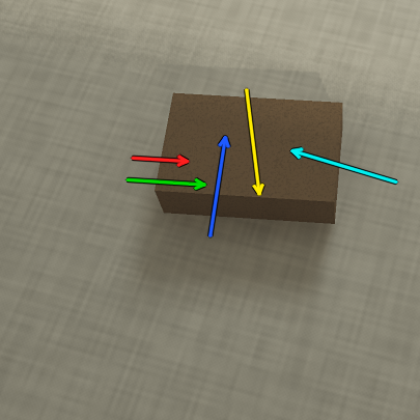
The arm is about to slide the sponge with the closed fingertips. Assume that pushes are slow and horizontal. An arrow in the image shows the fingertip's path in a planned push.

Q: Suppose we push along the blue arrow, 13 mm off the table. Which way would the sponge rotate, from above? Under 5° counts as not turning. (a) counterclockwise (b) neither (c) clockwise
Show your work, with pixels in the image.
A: The push goes from [210, 235] to [225, 137].
In the image, it goes mostly up.
The center of mass is at [253, 157].
The push's line passes left of the center of mass.
Pushing up, left of the center of mass, turns it clockwise.
Answer: c
